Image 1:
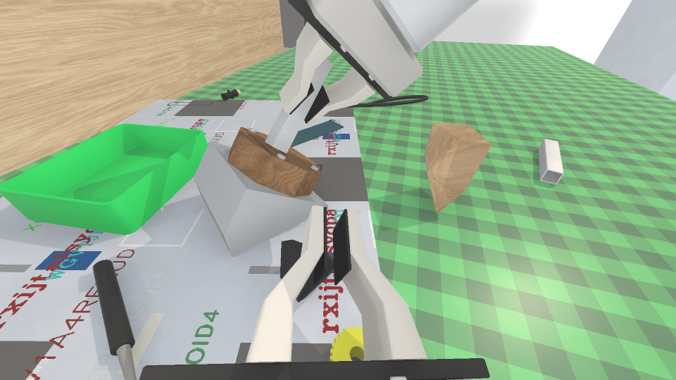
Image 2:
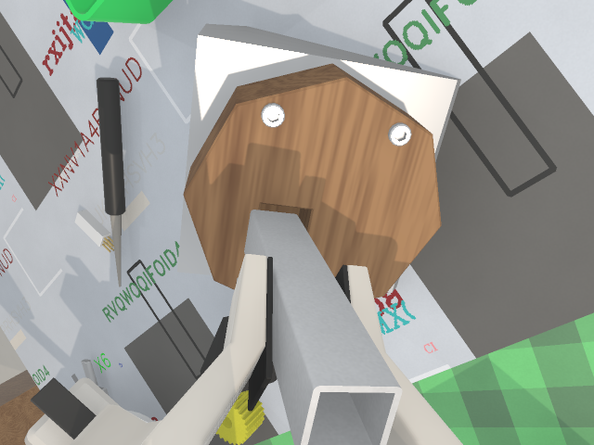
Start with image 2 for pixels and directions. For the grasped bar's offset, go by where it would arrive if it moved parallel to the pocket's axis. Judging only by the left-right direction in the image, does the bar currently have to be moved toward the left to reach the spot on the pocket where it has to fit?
No
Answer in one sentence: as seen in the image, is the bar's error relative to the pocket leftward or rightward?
Its error is leftward.
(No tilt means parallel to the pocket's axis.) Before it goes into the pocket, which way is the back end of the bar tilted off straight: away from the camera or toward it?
The back end is tilted 5° toward the camera.
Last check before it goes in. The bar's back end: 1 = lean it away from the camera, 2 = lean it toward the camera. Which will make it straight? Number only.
1
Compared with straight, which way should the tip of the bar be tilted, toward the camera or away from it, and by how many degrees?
Toward the camera, 5°
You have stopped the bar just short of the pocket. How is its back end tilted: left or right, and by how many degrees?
Right, 7°
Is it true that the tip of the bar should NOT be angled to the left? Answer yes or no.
yes
